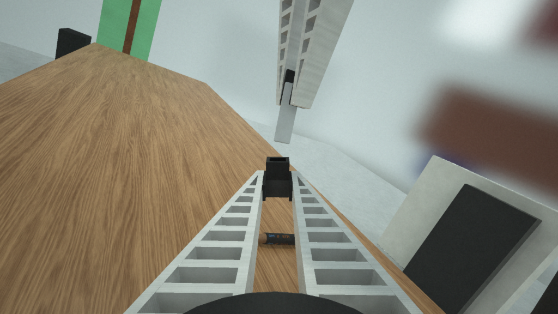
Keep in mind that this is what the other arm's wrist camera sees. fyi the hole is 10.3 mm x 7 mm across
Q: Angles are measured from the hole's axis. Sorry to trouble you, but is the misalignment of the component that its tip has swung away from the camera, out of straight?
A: No
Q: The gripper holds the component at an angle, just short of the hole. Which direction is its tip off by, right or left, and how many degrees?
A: Left, 10 degrees
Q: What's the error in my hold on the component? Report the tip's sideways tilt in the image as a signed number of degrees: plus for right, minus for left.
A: -10°
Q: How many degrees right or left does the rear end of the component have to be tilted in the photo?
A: 10° left.
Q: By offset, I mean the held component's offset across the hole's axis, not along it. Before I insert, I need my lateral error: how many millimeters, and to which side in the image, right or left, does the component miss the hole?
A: 2.0 mm, right
